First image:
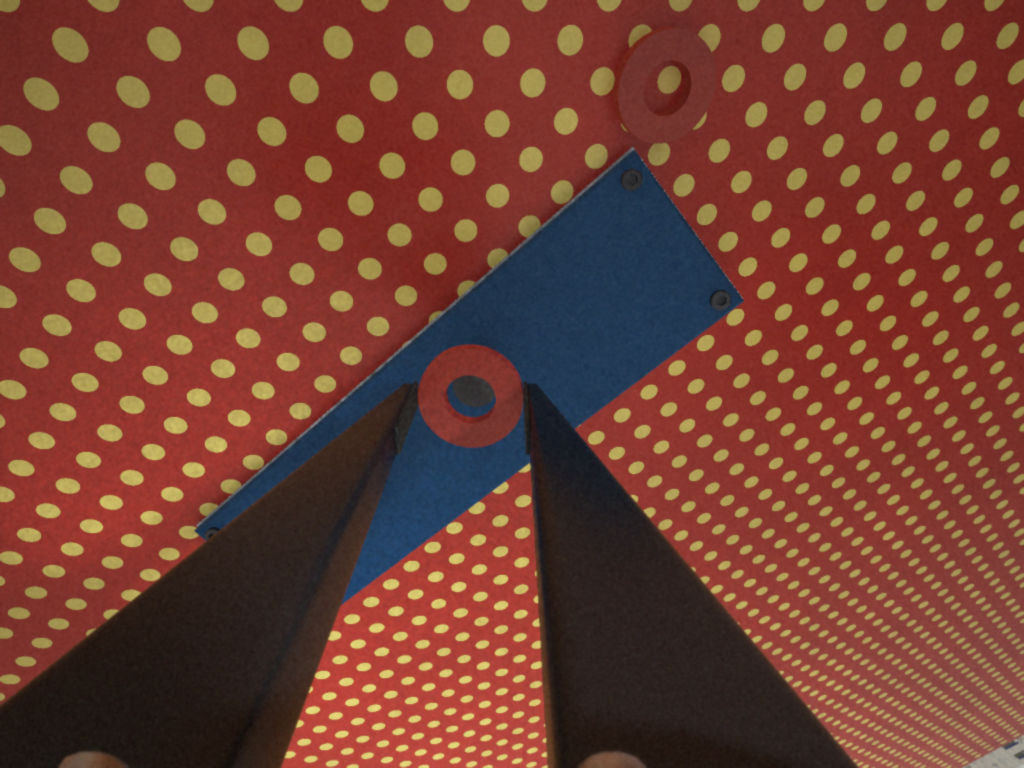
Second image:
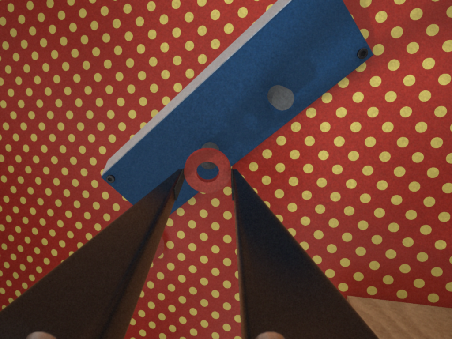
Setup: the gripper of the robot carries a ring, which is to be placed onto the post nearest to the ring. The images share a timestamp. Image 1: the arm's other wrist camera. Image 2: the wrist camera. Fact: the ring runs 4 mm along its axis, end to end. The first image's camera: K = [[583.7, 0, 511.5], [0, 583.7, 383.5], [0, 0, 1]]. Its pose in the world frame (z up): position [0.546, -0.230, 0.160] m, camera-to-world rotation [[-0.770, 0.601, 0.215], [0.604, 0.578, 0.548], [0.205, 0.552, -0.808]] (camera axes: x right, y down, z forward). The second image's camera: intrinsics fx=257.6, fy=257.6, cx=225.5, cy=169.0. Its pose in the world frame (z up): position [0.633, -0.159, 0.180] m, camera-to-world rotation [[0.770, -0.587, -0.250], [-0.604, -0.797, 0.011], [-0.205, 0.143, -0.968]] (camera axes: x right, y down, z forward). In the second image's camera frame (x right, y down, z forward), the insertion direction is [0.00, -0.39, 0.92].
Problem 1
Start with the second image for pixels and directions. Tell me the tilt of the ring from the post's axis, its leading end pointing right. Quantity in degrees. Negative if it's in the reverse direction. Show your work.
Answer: Leading end at (207, 169)
10 mm back along its center line: (207, 176)
If it were straight, that would be at (206, 176)
The difference has a component of 0.8 px right
At about 1.83 px/mm, that's 0.8 / 1.83 = 0.4 mm
Its back end leans asin(0.4 / 10) = 2° that way, so its leading end points left
=> -2

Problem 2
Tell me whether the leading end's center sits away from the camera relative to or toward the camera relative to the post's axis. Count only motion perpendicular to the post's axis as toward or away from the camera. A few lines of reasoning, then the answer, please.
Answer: The second image: leading end at (207, 169), post at (208, 160)
The first image: leading end at (472, 393), post at (475, 386)
Let g be the gap along the axis, d the offset away from the second image's camera, and s the offset to the right in the second image
s ≈ 0.4 mm
In the second image it looks 5.3 mm out along the axis: 0.36 g + 0.93 d = 5.3
In the first image it looks 2.1 mm out along the axis: 0.35 g - 0.94 d + 0.02 s = 2.1
Solving: g = 10.4 mm, d = 1.7 mm
=> Away
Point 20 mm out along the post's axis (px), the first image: (470, 414)
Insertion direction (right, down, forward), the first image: [0.00, -0.34, 0.94]
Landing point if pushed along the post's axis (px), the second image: (208, 162)
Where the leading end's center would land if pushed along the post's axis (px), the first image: (474, 380)

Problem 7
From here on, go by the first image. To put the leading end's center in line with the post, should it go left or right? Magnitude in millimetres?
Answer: Right, 0.4 mm

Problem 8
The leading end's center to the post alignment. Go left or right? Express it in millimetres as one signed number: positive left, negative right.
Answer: -0.4

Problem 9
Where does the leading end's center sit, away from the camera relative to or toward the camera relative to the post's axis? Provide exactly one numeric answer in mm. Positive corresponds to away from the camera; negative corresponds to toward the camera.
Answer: -1.7

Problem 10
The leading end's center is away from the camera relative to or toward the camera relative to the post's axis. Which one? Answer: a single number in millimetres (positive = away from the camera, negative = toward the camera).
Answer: -1.7

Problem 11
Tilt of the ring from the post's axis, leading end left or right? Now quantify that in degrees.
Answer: Right, 3°

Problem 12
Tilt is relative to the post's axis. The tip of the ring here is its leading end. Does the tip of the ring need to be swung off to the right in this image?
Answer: No.
